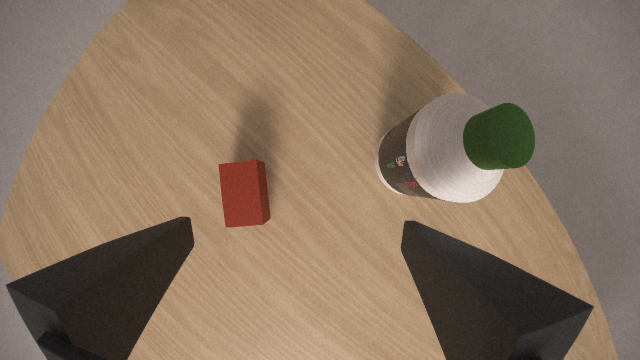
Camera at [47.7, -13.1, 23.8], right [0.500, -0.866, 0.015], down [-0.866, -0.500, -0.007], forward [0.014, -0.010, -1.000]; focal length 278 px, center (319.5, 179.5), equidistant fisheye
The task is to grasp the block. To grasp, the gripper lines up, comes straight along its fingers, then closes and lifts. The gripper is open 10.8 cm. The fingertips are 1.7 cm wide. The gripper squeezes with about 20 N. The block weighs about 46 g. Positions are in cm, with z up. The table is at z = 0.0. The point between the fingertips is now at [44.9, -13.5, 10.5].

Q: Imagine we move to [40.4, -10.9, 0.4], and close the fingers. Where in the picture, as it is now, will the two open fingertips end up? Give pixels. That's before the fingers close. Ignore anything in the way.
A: [195, 238] and [313, 244]

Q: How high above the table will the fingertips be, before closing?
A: 0.4 cm

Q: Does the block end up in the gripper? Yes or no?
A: No

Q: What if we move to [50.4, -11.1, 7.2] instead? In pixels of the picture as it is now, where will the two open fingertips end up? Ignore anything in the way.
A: [223, 128] and [395, 130]

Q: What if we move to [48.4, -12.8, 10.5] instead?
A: [210, 165] and [423, 168]
